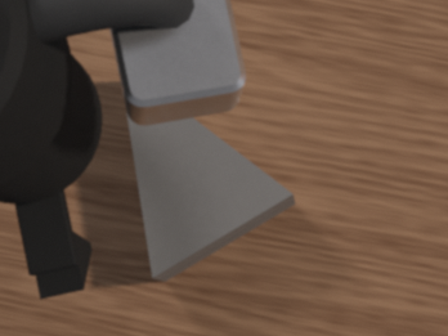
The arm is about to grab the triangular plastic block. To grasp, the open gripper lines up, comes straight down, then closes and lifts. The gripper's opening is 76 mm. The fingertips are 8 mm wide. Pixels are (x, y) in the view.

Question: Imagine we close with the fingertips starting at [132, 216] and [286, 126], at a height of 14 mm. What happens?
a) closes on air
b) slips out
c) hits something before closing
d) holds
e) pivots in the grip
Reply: d
